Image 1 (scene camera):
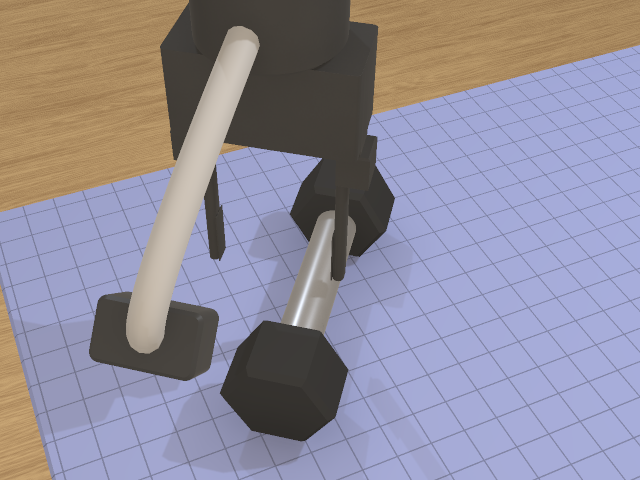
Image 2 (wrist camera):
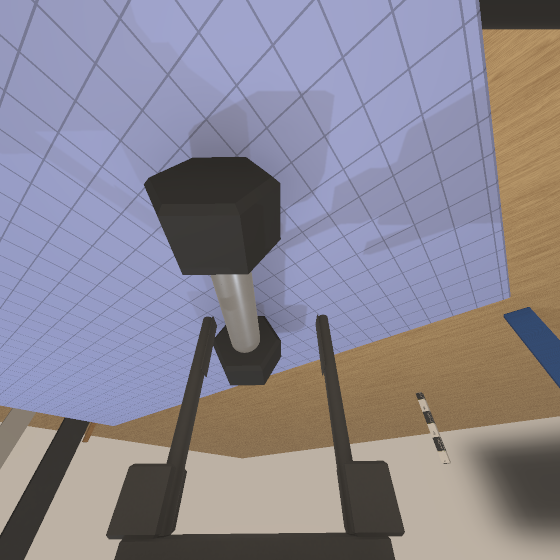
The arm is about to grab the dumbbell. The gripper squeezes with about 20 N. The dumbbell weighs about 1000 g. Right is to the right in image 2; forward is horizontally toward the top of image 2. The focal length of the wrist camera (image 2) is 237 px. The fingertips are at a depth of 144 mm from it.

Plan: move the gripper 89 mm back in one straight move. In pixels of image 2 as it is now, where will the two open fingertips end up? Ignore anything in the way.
(235, 378) and (305, 376)

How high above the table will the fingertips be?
46 mm

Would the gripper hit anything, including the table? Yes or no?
Yes
